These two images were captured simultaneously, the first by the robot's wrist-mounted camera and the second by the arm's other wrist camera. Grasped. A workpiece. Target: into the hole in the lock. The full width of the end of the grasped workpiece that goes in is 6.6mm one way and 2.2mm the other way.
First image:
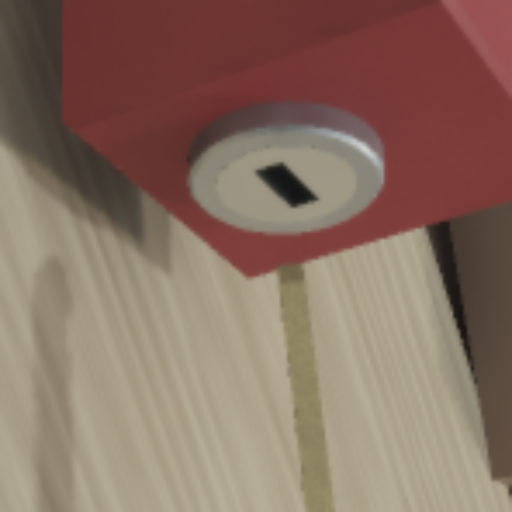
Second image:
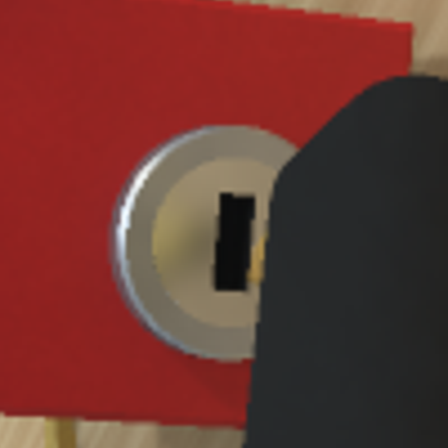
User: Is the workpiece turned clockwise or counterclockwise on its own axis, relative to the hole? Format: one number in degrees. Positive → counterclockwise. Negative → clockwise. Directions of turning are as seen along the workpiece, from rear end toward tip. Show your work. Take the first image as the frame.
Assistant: Across its tip, its midline runs from (277, 271) to (302, 269)
Matched to the hole, that would run from (278, 274) to (301, 266)
So it's rolled about 26° clockwise
Final answer: -26
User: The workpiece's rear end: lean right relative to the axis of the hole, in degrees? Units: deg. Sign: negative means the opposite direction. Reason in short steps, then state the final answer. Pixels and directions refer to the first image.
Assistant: Tip at (289, 270)
20 mm back along its center line: (316, 479)
If it were straight, that would be at (300, 480)
The difference has a component of 15.7 px right
At about 11.87 px/mm, that's 15.7 / 11.87 = 1.3 mm
Its rear end leans asin(1.3 / 20) = 4° that way, so its tip points left
Final answer: 4
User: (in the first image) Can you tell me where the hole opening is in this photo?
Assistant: (286, 185)
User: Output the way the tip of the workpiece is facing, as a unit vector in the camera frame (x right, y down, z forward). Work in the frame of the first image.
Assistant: [-0.12, -0.94, 0.32]
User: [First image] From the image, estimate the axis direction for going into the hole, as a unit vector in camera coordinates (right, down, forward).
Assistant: [-0.06, -0.94, 0.32]
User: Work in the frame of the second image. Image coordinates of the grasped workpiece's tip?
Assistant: (272, 248)
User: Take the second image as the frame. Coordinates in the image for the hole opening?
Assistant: (233, 242)
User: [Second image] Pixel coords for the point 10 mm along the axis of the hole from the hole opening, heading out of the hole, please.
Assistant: (278, 246)
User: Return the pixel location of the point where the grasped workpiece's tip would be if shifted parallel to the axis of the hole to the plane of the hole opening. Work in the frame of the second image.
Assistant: (234, 244)
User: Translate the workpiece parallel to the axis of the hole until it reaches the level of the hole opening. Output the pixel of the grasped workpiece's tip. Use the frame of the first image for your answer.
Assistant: (285, 184)
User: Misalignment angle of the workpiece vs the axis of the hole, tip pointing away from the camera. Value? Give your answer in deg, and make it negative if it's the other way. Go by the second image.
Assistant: 3
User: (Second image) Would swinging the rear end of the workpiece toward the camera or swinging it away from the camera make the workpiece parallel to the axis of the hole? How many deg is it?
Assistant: 3° away
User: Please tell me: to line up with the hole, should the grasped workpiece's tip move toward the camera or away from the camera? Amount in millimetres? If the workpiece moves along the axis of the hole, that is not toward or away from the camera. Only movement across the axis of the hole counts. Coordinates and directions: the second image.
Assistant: 0.0 mm
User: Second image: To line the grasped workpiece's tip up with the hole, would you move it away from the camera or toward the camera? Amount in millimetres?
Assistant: 0.0 mm
